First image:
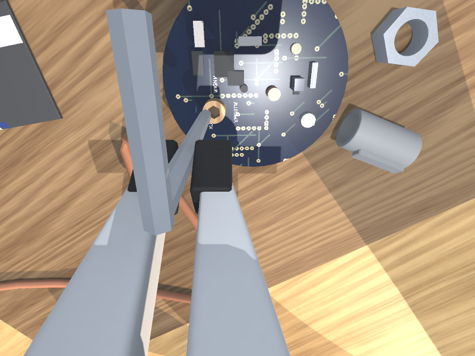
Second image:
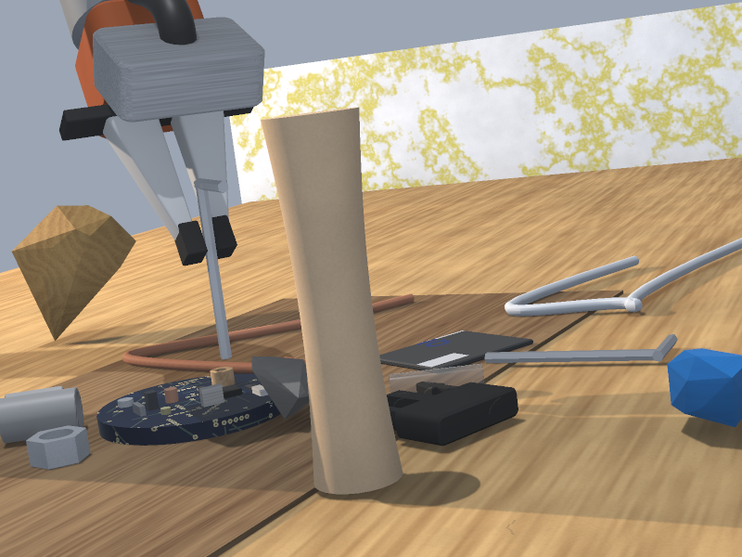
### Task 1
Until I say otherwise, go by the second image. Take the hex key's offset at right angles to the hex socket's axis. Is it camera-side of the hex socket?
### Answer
No.
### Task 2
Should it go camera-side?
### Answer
Yes.
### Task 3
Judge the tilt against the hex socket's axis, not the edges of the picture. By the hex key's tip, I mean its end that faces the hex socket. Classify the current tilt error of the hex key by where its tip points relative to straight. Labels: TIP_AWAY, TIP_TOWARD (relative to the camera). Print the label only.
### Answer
TIP_AWAY
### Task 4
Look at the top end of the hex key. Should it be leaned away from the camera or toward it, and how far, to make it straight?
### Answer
Away from the camera, 2 degrees
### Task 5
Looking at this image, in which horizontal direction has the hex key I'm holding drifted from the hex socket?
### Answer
To the right.
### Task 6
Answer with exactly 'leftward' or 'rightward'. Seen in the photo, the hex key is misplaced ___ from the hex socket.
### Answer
rightward
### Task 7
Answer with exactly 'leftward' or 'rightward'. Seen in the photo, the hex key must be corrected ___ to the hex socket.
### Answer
leftward
